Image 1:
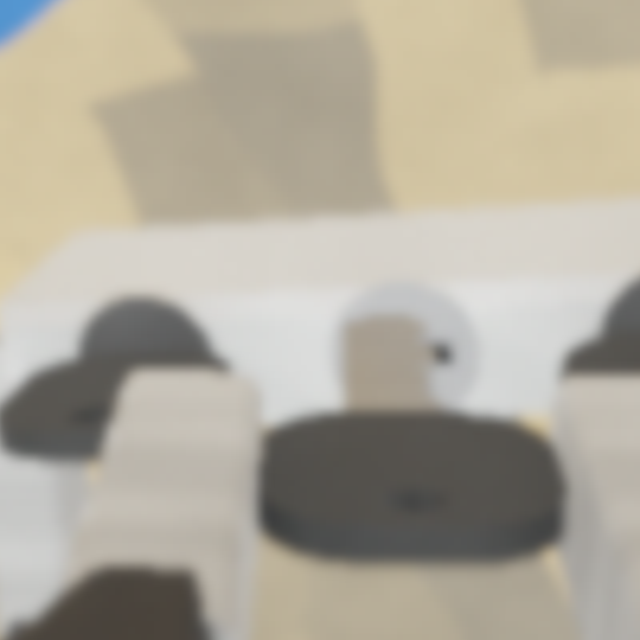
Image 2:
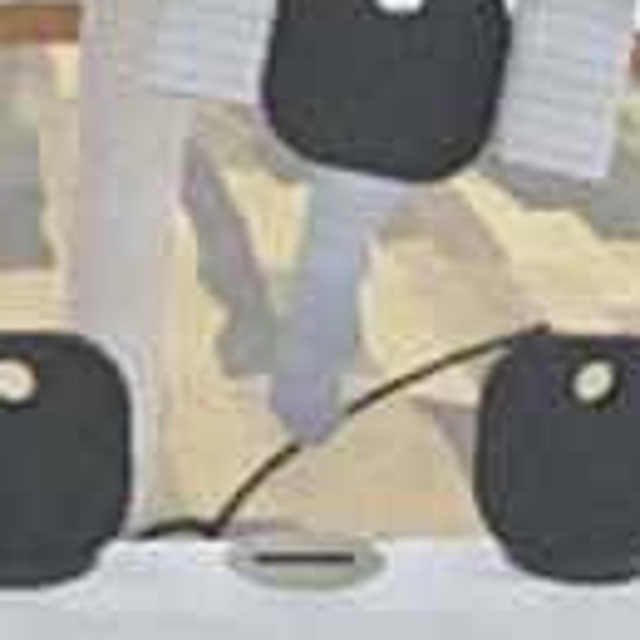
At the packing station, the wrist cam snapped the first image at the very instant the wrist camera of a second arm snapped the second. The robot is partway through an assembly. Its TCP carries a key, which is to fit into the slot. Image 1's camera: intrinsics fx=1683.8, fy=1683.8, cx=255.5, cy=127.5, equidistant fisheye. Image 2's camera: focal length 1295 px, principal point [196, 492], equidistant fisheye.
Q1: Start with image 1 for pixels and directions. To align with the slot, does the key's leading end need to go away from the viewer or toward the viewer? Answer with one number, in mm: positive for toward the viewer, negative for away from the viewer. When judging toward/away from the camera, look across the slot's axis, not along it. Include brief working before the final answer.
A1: Image 1: tip at [390, 323], slot at [404, 354]
Image 2: tip at [306, 442], slot at [304, 558]
Let g be the gap along the axis, d the offset away from image 1's camera, and s the offset to the right in image 1
s ≈ -2.4 mm
In image 1 it looks -2.2 mm out along the axis: 0.37 g + 0.93 d + 0.02 s = -2.2
In image 2 it looks 11.0 mm out along the axis: 0.93 g - 0.35 d - 0.14 s = 11.0
Solving: g = 9.2 mm, d = -6.0 mm
Answer: -6.0
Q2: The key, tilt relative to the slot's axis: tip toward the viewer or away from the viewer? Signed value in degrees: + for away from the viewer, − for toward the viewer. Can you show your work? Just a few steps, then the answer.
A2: Tip at [390, 323]
30 mm back along its center line: [405, 448]
If it were straight, that would be at [330, 457]
The difference has a component of 33.9 px toward the viewer
At about 12.26 px/mm, that's 33.9 / 12.26 = 2.8 mm
Its rear end leans asin(2.8 / 30) = 5° that way, so its tip points away from the viewer
Answer: 5
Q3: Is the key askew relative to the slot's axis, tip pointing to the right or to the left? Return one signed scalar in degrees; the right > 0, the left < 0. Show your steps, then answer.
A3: Tip at [390, 323]
30 mm back along its center line: [405, 448]
If it were straight, that would be at [330, 457]
The difference has a component of 65.1 px to the right
At about 13.59 px/mm, that's 65.1 / 13.59 = 4.8 mm
Its rear end leans asin(4.8 / 30) = 9° that way, so its tip points to the left
Answer: -9
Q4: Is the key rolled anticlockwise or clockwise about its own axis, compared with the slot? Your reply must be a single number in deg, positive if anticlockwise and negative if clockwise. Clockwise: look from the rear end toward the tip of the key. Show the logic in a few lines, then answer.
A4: Across its tip, its midline runs from [375, 322] to [404, 323]
Matched to the slot, that would run from [375, 324] to [404, 321]
So it's rolled about 7° clockwise
Answer: -7
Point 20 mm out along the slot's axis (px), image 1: [372, 435]
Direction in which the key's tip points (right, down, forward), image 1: [0.04, -0.19, 0.98]
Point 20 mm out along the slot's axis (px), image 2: [309, 345]
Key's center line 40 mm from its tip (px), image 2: [394, 19]
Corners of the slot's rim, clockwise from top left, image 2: [253, 554], [353, 553], [355, 563], [254, 563]
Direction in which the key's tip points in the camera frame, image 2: [-0.18, 0.93, 0.32]
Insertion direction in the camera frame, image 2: [0.00, 0.94, 0.33]
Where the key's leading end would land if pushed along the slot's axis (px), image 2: [304, 533]
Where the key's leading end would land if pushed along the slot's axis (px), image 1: [404, 291]
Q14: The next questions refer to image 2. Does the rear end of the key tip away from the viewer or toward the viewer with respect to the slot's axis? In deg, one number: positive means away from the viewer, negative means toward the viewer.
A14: 2
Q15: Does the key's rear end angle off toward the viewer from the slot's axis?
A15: No
